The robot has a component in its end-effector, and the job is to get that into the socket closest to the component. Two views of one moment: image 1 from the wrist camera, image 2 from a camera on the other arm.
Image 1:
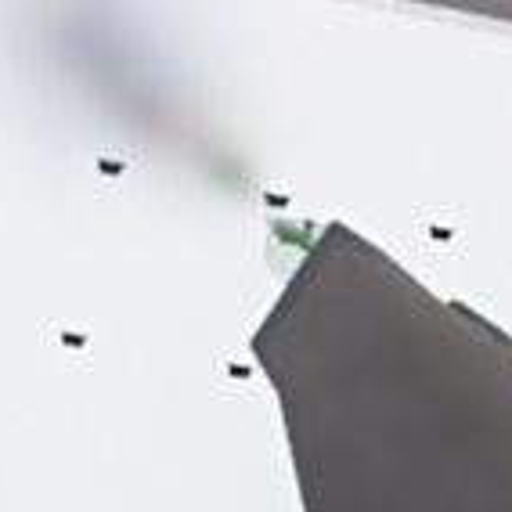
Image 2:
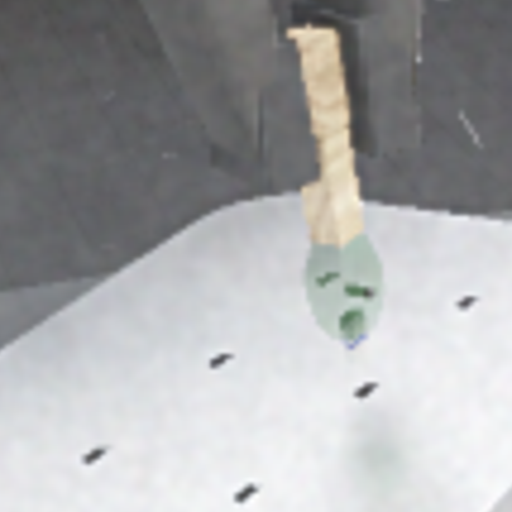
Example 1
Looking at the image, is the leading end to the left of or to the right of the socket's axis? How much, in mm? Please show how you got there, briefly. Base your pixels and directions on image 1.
Leading end at (273, 220), socket at (276, 201)
Gap along the axis ≈ 4.1 mm
Pushed straight in, it lands at (263, 210)
Its miss has a component of 13.0 px to the left
Scale that way ≈ 5.79 px/mm
Offset = 13.0 / 5.79 = 2.2 mm
Answer: left, 2.2 mm

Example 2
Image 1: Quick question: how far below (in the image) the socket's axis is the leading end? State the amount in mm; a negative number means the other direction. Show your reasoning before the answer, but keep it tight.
Leading end at (273, 220), socket at (276, 201)
Gap along the axis ≈ 4.1 mm
Pushed straight in, it lands at (263, 210)
Its miss has a component of 8.8 px toward the bottom of the picture
Scale that way ≈ 5.83 px/mm
Offset = 8.8 / 5.83 = 1.5 mm
Answer: 1.5

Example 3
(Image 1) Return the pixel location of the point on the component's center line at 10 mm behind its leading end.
(298, 245)

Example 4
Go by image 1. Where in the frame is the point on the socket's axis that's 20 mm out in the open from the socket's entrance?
(332, 254)

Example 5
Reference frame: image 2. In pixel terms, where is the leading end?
(357, 359)

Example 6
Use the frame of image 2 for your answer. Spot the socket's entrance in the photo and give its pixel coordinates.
(365, 389)

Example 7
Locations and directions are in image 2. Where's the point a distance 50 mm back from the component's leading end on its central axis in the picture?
(306, 55)

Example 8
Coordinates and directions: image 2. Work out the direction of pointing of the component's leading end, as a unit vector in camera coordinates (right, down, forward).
[0.10, 0.89, 0.44]

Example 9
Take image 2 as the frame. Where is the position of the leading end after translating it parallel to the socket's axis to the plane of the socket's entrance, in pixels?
(362, 381)

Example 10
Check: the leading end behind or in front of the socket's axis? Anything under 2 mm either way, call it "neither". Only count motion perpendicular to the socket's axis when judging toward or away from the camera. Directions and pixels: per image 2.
behind
